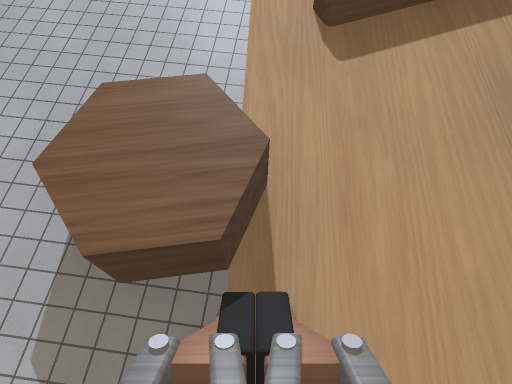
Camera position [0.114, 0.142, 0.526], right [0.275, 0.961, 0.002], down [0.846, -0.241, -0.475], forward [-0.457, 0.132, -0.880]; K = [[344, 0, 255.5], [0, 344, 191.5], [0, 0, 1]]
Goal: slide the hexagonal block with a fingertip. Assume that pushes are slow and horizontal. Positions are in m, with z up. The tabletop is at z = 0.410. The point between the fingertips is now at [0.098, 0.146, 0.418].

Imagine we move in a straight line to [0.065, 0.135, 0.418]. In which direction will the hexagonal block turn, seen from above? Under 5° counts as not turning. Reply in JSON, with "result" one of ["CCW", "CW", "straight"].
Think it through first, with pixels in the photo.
The push goes from [255, 315] to [196, 225].
In the photo, it goes mostly up.
The center of mass is at [164, 175]. Projected to the push's height, it's at [168, 185].
The push's line passes through the center of mass.
Pushing up, through the center of mass, slides it with almost no turn.
Answer: {"result": "straight"}
